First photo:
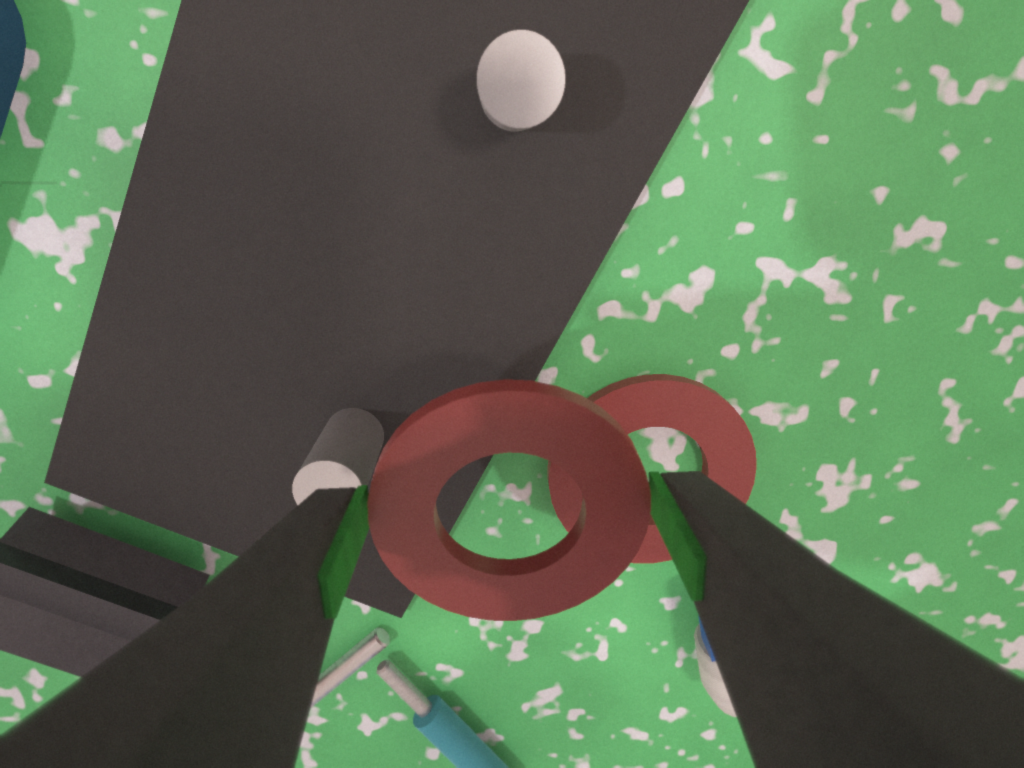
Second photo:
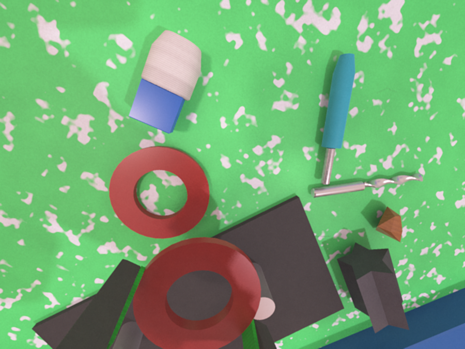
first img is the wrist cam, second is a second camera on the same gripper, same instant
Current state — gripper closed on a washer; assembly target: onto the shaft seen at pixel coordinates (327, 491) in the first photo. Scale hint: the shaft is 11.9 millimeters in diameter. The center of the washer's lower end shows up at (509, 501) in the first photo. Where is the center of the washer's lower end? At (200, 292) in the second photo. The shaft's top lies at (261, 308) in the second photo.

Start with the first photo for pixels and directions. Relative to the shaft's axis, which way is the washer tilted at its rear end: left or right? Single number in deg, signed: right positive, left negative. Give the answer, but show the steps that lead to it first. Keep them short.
Leading end at (509, 501)
10 mm back along its center line: (511, 542)
If it were straight, that would be at (511, 538)
The difference has a component of 1.8 px right
At about 6.73 px/mm, that's 1.8 / 6.73 = 0.3 mm
Its rear end leans asin(0.3 / 10) = 2° that way, so its leading end points left
Final answer: 2

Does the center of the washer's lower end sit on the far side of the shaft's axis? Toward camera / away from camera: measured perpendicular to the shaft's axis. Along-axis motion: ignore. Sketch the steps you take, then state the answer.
The first photo: leading end at (509, 501), shaft at (327, 491)
The second photo: leading end at (200, 292), shaft at (261, 308)
Let g be the gap along the axis, d the offset away from the first photo's camera, and s the offset to the right in the first photo
s ≈ 29.6 mm
In the first photo it looks -9.4 mm out along the axis: 0.55 g + 0.81 d - 0.2 s = -9.4
In the second photo it looks -10.5 mm out along the axis: 0.76 g - 0.27 d - 0.6 s = -10.5
Solving: g = 6.5 mm, d = -8.7 mm
Final answer: no

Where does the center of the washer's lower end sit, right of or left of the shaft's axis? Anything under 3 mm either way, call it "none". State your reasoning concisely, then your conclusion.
Leading end at (509, 501), shaft at (327, 491)
Gap along the axis ≈ 6.4 mm
Pushed straight on, it lands at (508, 481)
Its miss has a component of 174.5 px right
Scale that way ≈ 5.88 px/mm
Offset = 174.5 / 5.88 = 29.7 mm
Final answer: right

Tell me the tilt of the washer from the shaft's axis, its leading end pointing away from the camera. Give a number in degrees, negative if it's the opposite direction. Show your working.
Leading end at (509, 501)
10 mm back along its center line: (511, 542)
If it were straight, that would be at (511, 538)
The difference has a component of 4.6 px away from the camera
At about 5.83 px/mm, that's 4.6 / 5.83 = 0.8 mm
Its rear end leans asin(0.8 / 10) = 5° that way, so its leading end points towards the camera
Final answer: -5
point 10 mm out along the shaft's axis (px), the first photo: (312, 525)
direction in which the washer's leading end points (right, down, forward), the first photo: [-0.03, -0.44, 0.90]
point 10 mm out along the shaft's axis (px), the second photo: (268, 331)
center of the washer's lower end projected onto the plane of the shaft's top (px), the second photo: (200, 279)

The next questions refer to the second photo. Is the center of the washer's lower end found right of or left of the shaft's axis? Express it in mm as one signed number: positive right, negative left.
-23.2
